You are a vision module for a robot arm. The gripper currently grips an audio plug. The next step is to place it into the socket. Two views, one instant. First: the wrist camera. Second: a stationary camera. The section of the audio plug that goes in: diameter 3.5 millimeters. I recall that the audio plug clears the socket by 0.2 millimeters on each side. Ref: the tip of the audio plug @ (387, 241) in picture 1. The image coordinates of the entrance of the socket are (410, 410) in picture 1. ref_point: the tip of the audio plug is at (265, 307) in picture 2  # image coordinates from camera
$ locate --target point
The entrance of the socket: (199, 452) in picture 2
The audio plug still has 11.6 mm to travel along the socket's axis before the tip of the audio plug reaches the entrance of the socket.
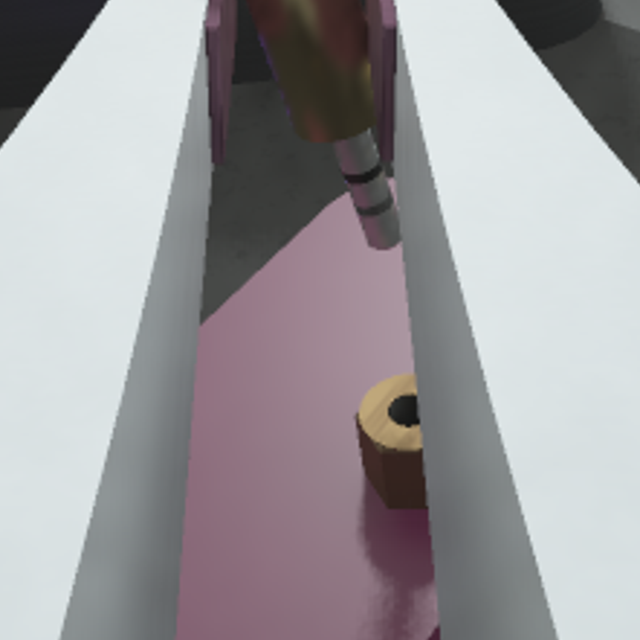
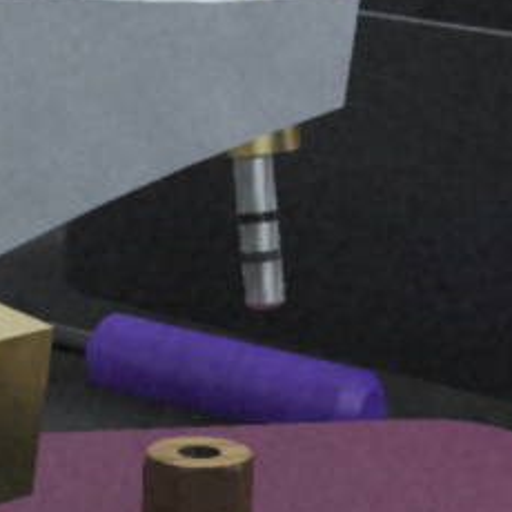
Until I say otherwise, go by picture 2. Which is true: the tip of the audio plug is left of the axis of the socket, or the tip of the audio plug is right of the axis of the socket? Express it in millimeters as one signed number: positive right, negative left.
+5.4

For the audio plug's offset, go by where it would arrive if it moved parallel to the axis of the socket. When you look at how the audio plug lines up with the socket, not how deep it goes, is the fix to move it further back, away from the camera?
No

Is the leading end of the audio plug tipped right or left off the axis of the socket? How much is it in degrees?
Right, 7.3 deg

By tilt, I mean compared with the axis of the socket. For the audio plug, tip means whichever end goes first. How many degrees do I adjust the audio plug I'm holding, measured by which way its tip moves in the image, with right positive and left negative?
-7.3°

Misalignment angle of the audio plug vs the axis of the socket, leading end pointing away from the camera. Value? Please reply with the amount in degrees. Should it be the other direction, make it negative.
-6.3

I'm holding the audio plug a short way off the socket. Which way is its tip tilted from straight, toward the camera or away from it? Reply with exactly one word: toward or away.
toward
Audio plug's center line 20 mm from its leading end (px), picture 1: (321, 52)
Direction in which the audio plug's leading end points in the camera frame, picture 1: [0.30, 0.86, 0.41]
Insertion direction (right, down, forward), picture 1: [0.13, 0.90, 0.42]
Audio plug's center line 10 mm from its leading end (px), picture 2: (255, 196)
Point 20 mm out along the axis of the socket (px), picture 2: (207, 228)
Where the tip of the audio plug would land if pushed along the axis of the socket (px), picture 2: (260, 431)
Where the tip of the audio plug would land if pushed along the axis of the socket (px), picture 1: (400, 342)

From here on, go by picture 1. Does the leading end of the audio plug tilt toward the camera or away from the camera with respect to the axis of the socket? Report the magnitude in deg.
Toward, 0.3 deg
